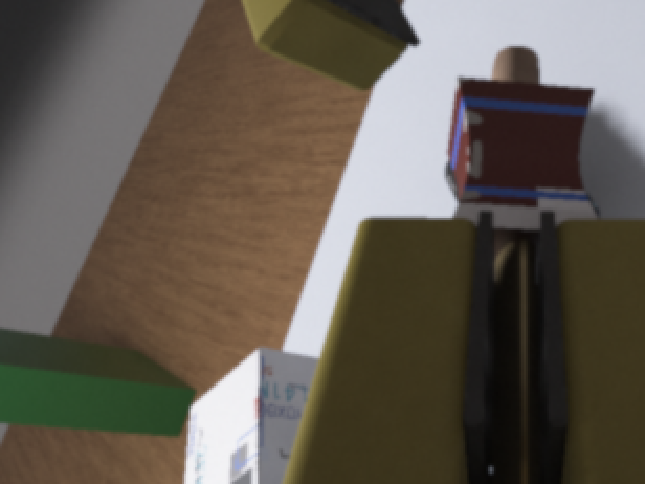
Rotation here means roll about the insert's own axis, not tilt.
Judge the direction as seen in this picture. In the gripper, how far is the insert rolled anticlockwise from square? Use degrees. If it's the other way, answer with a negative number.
-9
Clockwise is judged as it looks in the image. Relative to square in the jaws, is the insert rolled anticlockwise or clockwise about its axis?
Clockwise
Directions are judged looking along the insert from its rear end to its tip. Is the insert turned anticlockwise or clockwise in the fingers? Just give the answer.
Clockwise
